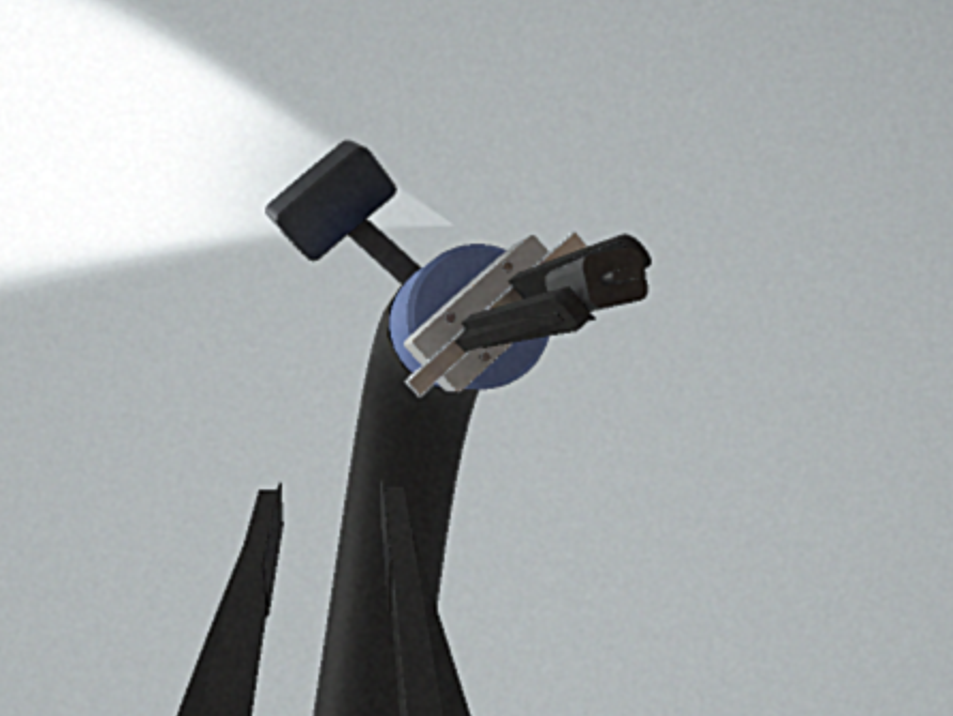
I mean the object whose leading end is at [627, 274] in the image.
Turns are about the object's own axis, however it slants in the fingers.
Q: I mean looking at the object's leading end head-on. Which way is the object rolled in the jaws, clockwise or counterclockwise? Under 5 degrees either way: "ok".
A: Clockwise

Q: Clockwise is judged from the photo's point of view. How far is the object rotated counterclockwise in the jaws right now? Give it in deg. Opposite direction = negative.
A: -28.9
